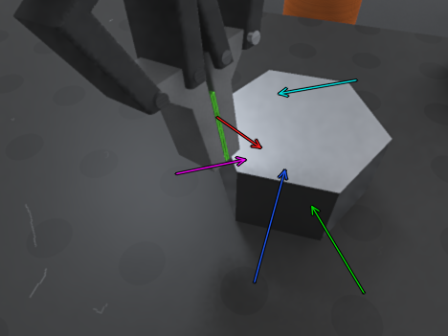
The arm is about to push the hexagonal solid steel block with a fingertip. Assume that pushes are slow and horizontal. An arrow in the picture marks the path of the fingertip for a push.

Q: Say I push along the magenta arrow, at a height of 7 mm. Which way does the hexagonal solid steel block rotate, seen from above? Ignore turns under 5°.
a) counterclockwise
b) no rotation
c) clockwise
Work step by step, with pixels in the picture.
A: The push goes from [176, 173] to [244, 159].
In the picture, it goes mostly right.
The center of mass is at [293, 149]. Projected to the push's height, it's at [290, 166].
The push's line passes above the center of mass.
Pushing right, above the center of mass, turns it clockwise.
Answer: c
